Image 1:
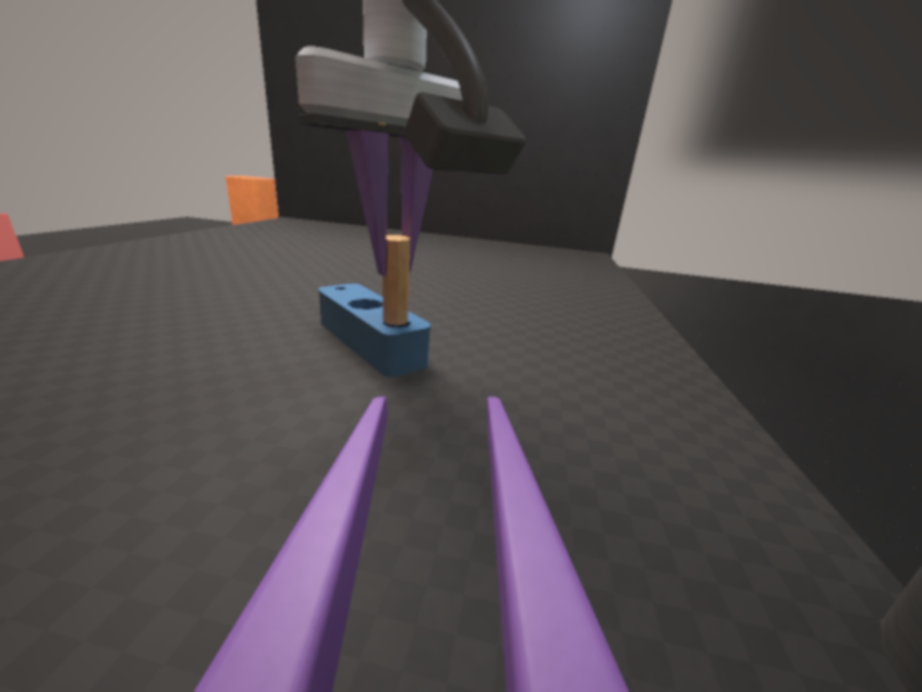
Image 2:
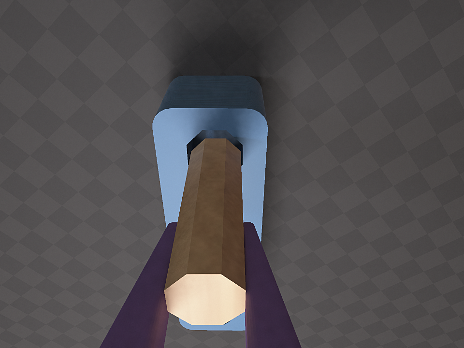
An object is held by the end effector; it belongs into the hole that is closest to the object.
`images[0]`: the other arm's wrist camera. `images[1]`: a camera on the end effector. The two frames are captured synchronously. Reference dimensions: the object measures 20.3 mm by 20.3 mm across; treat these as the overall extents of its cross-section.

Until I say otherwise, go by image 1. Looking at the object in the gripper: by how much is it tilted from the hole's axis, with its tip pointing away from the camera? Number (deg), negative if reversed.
0
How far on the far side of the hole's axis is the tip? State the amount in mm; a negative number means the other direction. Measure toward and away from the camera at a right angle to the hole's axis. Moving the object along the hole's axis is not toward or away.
0
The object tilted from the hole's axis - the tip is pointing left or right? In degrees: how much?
0 degrees
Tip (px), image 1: (395, 320)
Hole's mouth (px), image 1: (396, 322)
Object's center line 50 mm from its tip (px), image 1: (395, 262)
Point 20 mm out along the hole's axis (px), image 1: (397, 300)
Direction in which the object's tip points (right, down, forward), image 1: [-0.07, 0.91, 0.42]
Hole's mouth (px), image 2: (215, 155)
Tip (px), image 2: (216, 160)
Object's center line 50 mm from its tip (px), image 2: (209, 246)
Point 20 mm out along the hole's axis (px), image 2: (212, 182)
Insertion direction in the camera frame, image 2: [0.01, -0.56, 0.83]
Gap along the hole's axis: 2 mm
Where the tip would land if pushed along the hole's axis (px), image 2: (216, 157)
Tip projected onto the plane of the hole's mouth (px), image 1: (395, 322)
